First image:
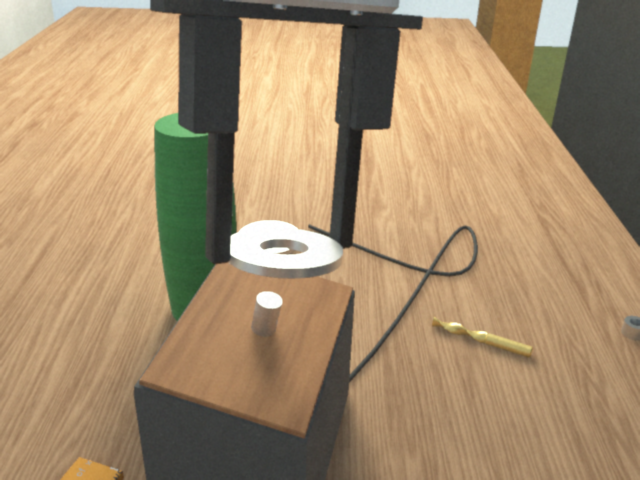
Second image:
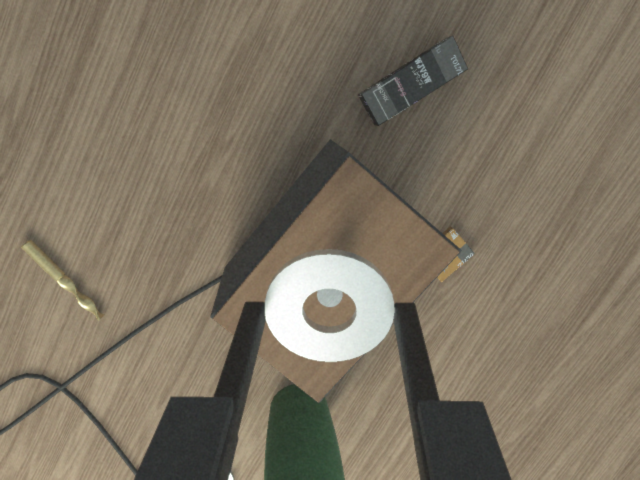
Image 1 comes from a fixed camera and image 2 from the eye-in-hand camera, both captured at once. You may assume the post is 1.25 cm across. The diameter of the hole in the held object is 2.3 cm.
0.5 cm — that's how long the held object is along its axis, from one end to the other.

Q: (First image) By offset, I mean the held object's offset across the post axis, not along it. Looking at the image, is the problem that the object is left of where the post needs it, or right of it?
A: It's right of it.

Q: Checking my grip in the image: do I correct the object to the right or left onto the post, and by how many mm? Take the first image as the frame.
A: Left, 2 mm

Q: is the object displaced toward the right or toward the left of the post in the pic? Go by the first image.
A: toward the right

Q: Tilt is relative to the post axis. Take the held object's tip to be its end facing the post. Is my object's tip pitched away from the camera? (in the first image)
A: No.

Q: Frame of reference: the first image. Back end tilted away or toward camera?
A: away

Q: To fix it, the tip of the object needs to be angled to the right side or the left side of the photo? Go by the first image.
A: It needs to be angled to the left side.

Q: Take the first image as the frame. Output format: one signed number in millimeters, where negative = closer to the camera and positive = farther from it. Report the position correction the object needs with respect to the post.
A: 5

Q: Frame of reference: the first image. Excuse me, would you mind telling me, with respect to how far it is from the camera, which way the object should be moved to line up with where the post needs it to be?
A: Farther from the camera

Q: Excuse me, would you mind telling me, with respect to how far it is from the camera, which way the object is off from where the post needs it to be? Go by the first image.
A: Too near the camera
